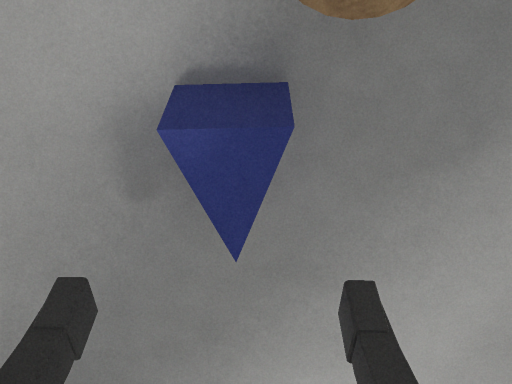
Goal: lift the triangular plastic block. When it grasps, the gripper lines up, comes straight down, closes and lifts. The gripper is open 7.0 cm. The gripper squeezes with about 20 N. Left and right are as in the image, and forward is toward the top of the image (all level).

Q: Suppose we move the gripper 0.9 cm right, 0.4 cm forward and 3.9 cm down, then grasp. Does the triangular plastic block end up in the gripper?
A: Yes.

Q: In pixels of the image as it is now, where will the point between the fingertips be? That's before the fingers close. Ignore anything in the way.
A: (249, 202)

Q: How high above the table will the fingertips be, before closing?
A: 0.7 cm

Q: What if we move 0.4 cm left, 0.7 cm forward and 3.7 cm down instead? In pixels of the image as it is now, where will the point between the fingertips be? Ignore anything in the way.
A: (213, 199)
